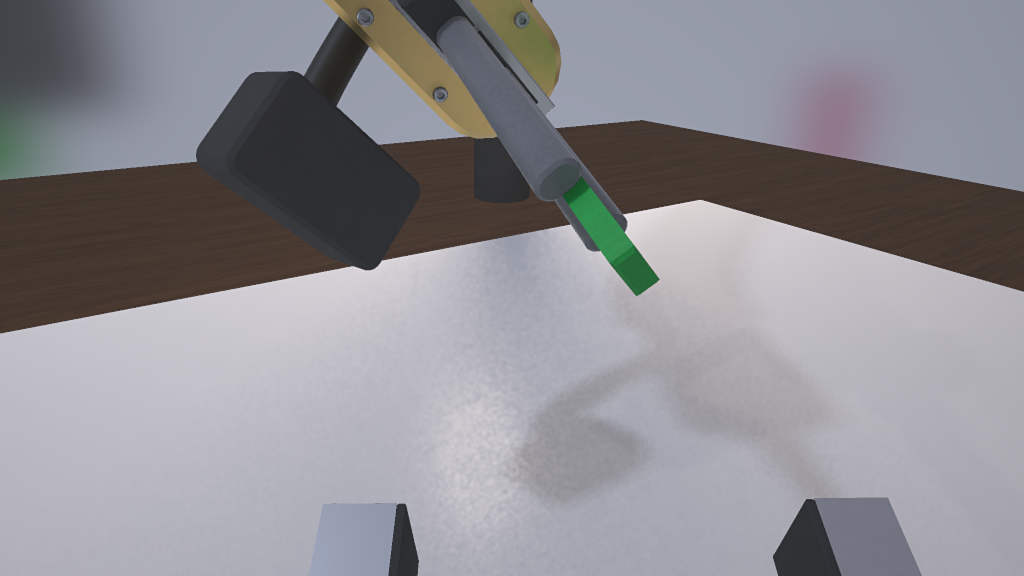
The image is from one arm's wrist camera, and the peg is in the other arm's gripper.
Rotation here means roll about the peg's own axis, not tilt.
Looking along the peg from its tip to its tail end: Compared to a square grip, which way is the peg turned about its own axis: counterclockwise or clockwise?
Clockwise
